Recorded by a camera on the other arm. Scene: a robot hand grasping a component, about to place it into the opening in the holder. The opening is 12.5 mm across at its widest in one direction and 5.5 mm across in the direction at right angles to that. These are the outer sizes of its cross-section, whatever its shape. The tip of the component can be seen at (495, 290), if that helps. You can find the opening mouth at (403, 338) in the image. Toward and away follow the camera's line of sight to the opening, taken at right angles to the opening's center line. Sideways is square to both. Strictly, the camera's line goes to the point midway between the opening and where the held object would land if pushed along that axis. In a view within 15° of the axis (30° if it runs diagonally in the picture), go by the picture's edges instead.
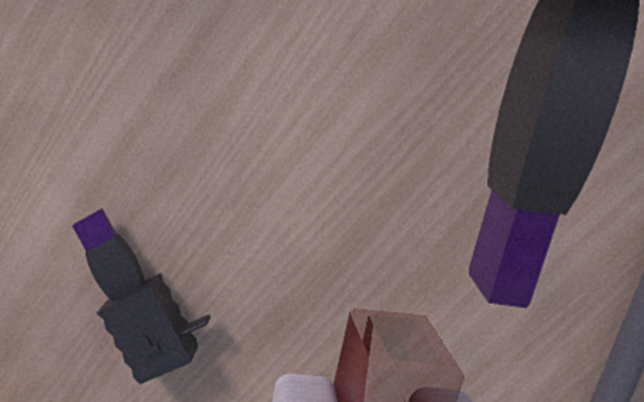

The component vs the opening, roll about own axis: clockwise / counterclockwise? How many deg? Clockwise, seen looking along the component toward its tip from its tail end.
6° clockwise
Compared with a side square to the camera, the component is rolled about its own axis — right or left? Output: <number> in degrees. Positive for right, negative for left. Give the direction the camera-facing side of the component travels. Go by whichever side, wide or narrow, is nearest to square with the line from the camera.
16
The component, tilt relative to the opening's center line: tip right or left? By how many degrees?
0°
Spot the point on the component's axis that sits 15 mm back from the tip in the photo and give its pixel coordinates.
(540, 146)
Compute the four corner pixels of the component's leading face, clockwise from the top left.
(468, 274), (503, 278), (526, 308), (488, 303)
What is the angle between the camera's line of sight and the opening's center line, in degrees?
69
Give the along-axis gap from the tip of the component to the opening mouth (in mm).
6.5
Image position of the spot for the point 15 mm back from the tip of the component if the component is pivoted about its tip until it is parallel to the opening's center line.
(540, 147)
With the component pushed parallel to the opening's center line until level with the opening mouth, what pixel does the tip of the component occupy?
(478, 345)
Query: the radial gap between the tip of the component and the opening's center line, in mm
8.3
